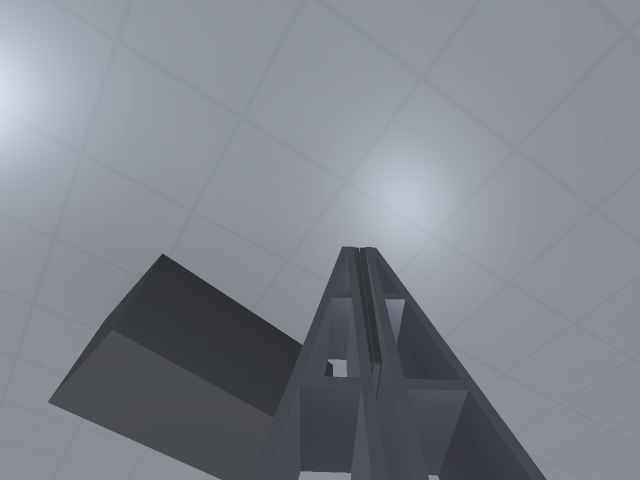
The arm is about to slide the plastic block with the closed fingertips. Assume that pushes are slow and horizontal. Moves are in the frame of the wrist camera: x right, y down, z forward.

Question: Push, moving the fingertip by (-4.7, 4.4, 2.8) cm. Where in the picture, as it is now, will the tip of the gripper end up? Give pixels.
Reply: (211, 389)

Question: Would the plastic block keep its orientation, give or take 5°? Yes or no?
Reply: Yes

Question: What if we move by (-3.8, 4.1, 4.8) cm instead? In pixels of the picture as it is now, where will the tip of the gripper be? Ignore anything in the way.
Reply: (249, 363)

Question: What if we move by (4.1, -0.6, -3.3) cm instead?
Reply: (601, 249)

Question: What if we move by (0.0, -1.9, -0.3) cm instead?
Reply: (358, 195)

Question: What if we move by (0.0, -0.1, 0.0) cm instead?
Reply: (357, 262)
